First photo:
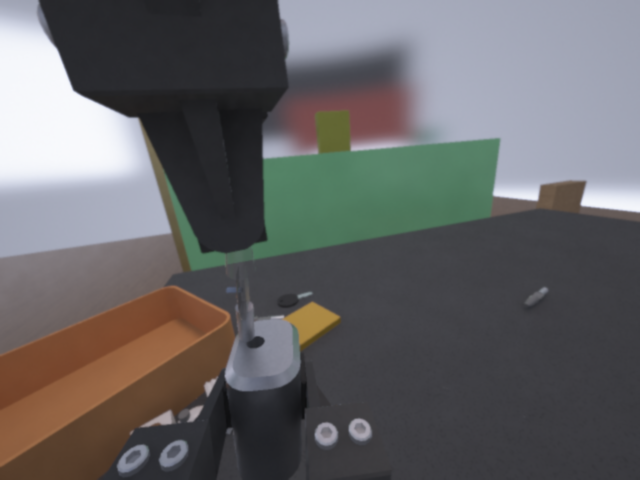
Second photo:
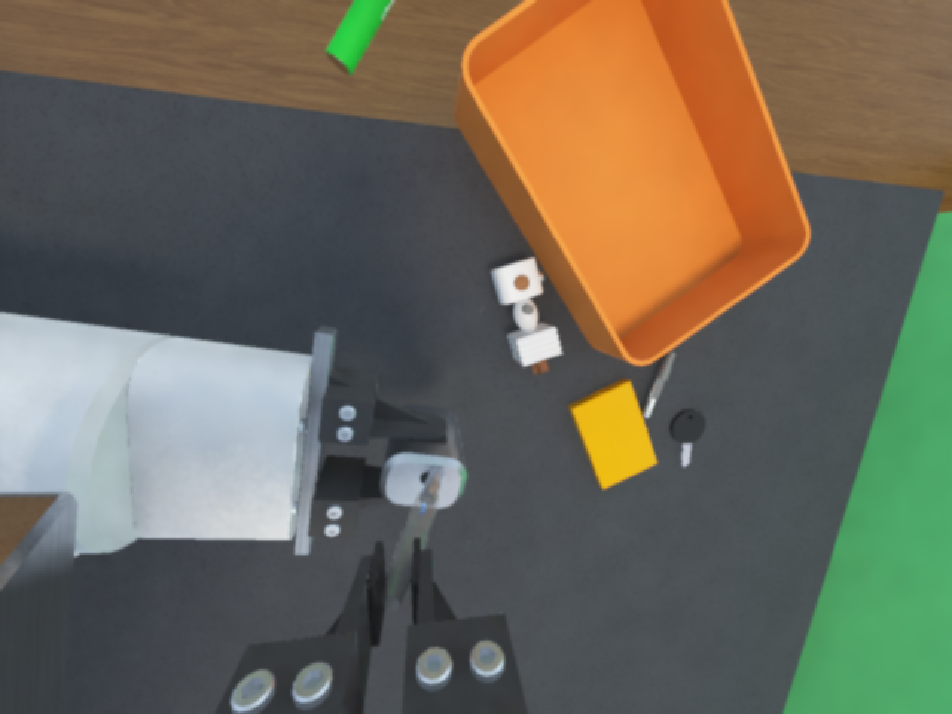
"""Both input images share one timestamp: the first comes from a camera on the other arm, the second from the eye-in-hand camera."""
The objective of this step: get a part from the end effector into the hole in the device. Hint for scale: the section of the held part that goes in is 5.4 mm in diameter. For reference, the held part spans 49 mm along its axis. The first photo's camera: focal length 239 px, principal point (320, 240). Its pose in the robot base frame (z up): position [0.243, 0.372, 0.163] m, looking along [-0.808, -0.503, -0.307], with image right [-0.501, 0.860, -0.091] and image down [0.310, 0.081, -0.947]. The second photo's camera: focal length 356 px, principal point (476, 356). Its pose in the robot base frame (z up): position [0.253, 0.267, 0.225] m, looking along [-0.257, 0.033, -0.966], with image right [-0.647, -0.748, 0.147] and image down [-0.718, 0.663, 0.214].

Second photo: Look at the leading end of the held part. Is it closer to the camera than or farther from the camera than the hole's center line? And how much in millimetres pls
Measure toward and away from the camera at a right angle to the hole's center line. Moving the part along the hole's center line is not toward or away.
Closer, 2.6 mm

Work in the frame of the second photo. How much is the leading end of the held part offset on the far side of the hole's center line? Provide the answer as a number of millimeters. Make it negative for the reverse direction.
-2.6

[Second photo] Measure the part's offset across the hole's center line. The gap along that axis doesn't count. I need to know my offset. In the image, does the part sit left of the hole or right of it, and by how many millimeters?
Right of it, 3.3 mm

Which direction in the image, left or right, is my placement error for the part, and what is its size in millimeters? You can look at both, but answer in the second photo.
Right, 3.3 mm

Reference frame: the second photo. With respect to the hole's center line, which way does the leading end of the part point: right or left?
Right

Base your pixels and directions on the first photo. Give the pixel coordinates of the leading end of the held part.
(247, 335)

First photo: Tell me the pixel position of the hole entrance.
(255, 342)

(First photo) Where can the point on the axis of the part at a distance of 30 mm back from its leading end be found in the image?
(240, 267)

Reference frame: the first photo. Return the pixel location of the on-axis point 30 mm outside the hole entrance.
(248, 261)

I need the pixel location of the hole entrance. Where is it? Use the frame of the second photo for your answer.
(428, 478)

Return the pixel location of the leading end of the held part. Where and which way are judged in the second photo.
(437, 472)

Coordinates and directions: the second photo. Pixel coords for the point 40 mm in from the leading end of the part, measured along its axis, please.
(402, 568)

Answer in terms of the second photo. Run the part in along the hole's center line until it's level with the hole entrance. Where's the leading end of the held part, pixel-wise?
(437, 471)

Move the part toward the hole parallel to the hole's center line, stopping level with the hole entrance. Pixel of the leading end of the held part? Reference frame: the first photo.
(247, 337)
